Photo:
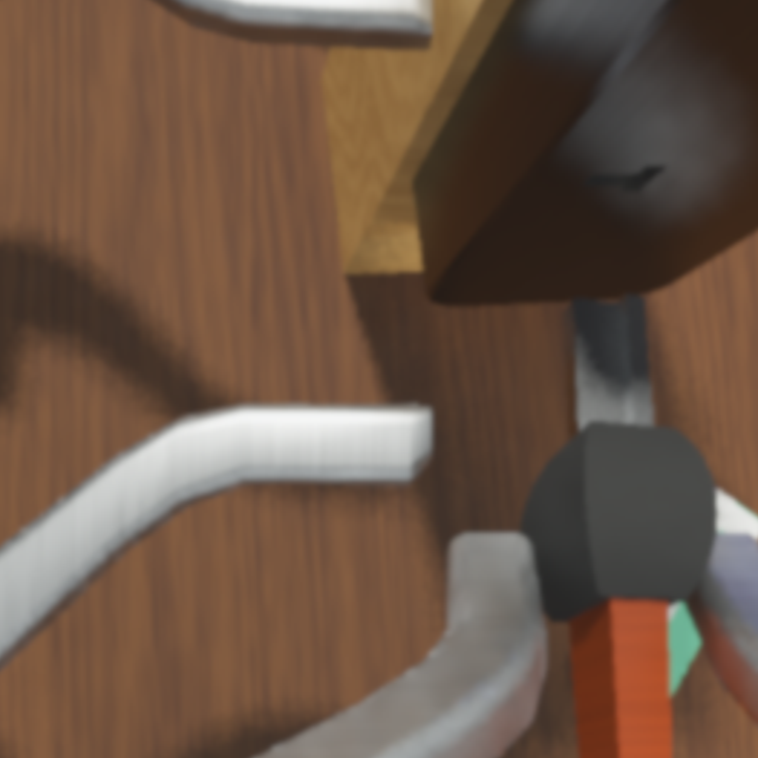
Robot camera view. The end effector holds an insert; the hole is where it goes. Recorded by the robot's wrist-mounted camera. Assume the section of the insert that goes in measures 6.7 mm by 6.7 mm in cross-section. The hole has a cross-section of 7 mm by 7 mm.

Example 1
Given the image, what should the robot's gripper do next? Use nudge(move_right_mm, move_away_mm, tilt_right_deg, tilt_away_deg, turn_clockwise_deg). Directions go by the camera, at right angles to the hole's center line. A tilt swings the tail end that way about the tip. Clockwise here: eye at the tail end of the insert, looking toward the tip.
nudge(3.6, -1.3, 4, 15, -1)
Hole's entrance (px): (620, 179)
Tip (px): (599, 307)
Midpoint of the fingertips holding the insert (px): (601, 557)
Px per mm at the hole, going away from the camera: 3.4
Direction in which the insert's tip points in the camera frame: [-0.02, -0.95, 0.30]
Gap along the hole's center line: 11.9 mm
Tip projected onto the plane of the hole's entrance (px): (585, 190)
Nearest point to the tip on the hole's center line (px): (635, 299)
